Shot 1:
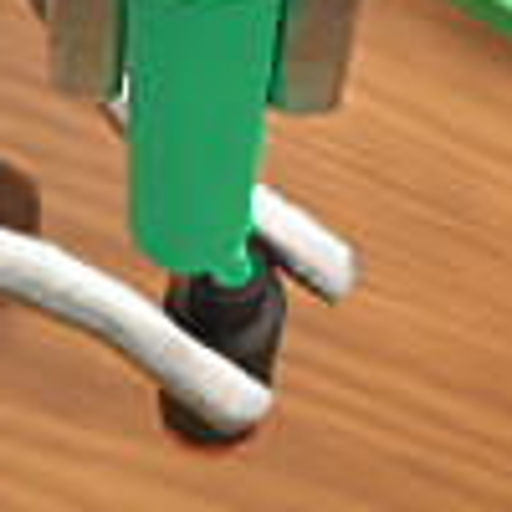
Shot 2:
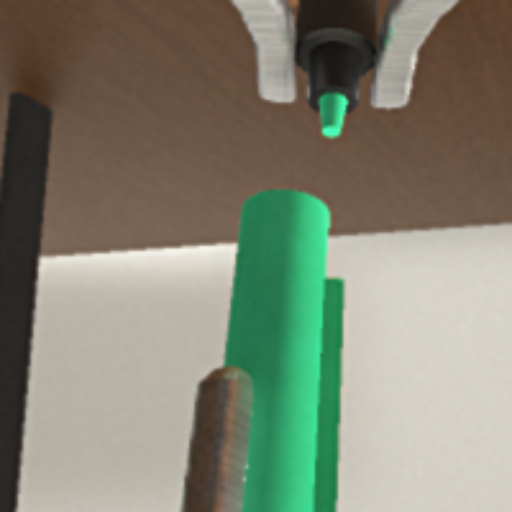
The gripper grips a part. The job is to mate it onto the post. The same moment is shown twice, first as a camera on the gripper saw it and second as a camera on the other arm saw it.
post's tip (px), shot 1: [232, 247]
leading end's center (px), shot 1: [187, 216]
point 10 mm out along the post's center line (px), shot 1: [238, 205]
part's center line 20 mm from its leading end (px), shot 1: [194, 114]
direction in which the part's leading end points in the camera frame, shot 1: [-0.04, 0.51, 0.86]
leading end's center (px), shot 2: [285, 211]
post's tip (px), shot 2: [331, 131]
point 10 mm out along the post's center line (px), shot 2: [327, 192]
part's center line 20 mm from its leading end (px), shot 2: [273, 359]
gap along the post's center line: 14.6 mm
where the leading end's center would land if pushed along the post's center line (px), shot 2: [293, 120]
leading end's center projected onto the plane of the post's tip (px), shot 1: [182, 278]
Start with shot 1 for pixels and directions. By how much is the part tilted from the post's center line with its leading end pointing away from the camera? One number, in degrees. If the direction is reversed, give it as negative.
-1
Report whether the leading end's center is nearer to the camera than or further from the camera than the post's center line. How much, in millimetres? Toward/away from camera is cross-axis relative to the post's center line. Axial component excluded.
3.7 mm nearer
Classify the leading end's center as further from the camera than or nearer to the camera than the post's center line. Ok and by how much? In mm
3.7 mm nearer
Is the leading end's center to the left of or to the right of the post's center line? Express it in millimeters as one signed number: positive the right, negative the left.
-4.5
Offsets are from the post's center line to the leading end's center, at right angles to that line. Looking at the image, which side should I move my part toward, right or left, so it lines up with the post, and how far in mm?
Right, 4.5 mm
